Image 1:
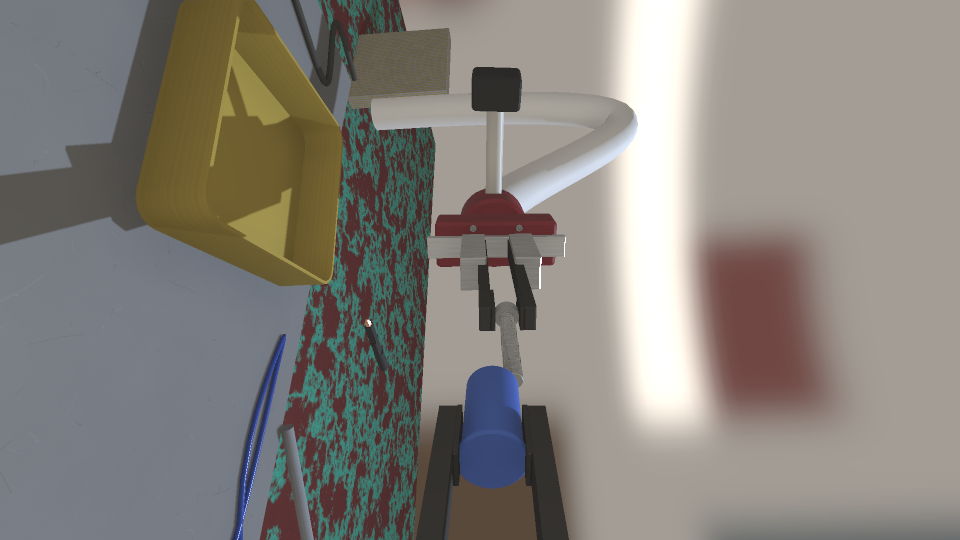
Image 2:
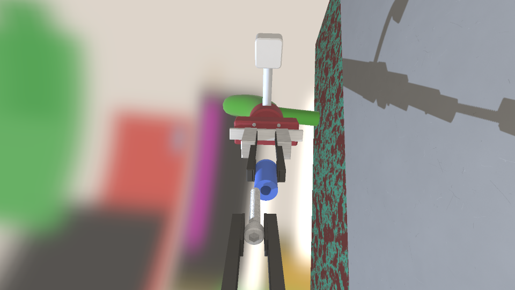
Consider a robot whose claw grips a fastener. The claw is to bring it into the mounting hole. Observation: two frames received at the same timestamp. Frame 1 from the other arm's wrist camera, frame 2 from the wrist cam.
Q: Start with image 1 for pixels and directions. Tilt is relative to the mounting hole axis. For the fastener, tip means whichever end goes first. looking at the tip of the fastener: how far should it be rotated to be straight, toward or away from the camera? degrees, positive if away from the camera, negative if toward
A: -4°
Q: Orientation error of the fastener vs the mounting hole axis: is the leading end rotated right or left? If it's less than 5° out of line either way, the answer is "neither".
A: neither
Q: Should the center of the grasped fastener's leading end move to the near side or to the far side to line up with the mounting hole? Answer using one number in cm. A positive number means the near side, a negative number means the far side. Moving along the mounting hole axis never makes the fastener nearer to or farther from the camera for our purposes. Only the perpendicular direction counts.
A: -0.04
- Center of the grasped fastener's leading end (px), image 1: (514, 381)
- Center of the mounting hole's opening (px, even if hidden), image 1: (492, 387)
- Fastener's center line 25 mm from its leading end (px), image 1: (509, 345)
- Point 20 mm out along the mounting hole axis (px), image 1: (492, 359)
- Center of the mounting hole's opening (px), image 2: (265, 190)
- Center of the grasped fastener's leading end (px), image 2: (255, 191)
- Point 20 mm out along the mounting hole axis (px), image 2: (265, 205)
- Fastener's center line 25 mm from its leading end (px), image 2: (254, 208)
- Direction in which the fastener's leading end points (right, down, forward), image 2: [-0.02, -0.29, 0.96]
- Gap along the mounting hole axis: 0.31 cm
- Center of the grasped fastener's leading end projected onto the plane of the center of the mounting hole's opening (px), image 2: (255, 189)
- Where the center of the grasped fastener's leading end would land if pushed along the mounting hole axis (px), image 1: (514, 386)
